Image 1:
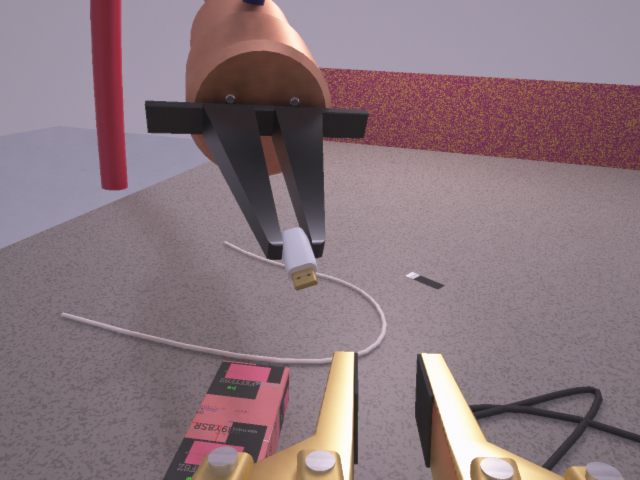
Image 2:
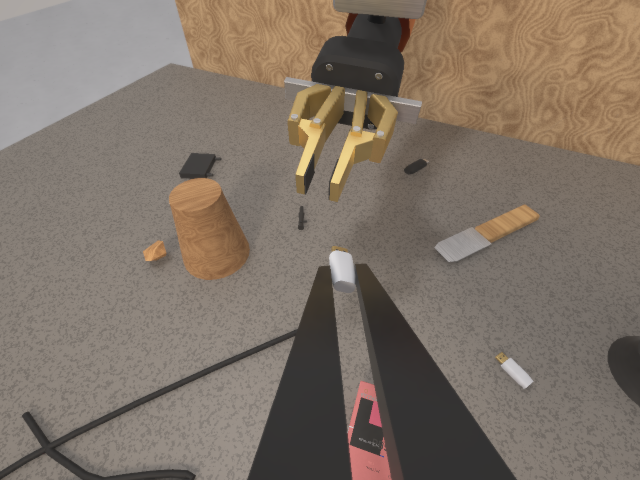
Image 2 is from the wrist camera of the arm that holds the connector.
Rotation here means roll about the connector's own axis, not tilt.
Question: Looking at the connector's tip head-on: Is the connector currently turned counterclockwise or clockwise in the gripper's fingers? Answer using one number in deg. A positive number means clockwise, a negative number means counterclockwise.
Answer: -19

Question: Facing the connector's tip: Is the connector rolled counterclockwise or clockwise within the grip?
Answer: Counterclockwise

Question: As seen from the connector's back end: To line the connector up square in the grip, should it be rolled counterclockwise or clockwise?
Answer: Counterclockwise

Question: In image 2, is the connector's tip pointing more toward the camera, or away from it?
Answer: Away

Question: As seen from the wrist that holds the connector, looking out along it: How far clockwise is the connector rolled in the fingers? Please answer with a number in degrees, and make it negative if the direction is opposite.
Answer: +19
